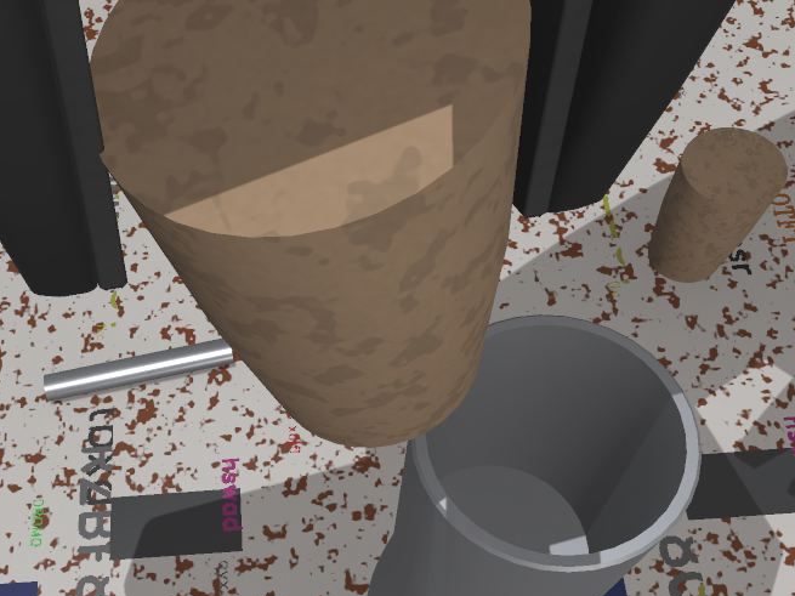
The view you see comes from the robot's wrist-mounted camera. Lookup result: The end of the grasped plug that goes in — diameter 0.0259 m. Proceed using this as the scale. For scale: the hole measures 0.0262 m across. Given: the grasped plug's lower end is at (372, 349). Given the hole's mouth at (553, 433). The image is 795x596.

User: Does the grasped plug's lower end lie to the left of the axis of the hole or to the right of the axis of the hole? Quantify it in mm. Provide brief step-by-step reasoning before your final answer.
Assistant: Tip at (372, 349), hole at (553, 433)
Gap along the axis ≈ 6.4 mm
Pushed straight in, it lands at (370, 379)
Its miss has a component of 191.0 px to the left
Scale that way ≈ 9.64 px/mm
Offset = 191.0 / 9.64 = 19.8 mm
Final answer: Left, 19.8 mm
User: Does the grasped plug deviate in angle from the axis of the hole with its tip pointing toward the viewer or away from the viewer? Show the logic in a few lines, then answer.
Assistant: Tip at (372, 349)
30 mm back along its center line: (322, 148)
If it were straight, that would be at (383, 129)
The difference has a component of 26.5 px toward the viewer
At about 11.44 px/mm, that's 26.5 / 11.44 = 2.3 mm
Its upper end leans asin(2.3 / 30) = 4° that way, so its tip points away from the viewer
Final answer: Away
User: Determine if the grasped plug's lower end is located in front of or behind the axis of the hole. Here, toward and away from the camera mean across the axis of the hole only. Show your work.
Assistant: Tip at (372, 349), hole at (553, 433)
Gap along the axis ≈ 6.4 mm
Pushed straight in, it lands at (370, 379)
Its miss has a component of 10.8 px away from the viewer
Scale that way ≈ 8.44 px/mm
Offset = 10.8 / 8.44 = 1.3 mm
Final answer: Behind
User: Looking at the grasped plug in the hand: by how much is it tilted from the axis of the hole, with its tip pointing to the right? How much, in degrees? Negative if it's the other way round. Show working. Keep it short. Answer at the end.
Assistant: Tip at (372, 349)
30 mm back along its center line: (322, 148)
If it were straight, that would be at (383, 129)
The difference has a component of 53.4 px to the left
At about 14.02 px/mm, that's 53.4 / 14.02 = 3.8 mm
Its upper end leans asin(3.8 / 30) = 7° that way, so its tip points to the right
Final answer: 7
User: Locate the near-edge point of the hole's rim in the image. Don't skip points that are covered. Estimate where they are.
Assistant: (528, 550)
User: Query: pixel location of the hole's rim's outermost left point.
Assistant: (429, 404)
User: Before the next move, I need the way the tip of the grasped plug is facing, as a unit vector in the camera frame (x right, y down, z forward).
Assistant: [0.22, 0.35, 0.91]
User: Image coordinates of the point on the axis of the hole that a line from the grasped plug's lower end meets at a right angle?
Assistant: (568, 405)
